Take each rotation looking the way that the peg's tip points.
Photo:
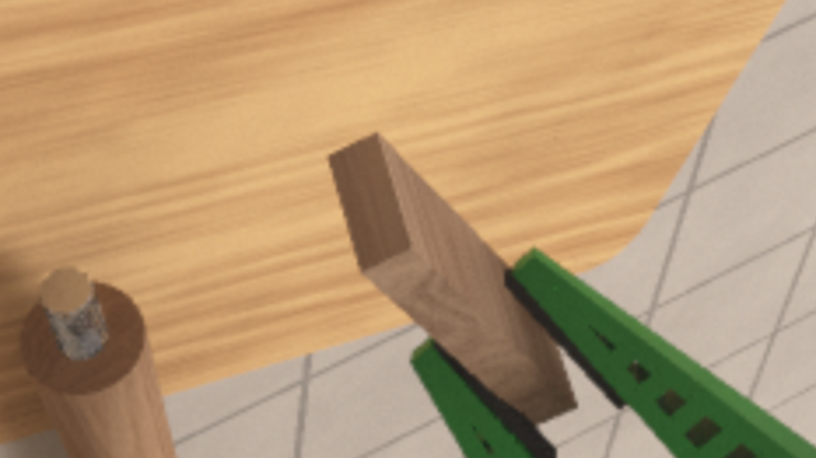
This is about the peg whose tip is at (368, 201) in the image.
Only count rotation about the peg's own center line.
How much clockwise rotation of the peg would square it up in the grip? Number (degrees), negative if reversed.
16
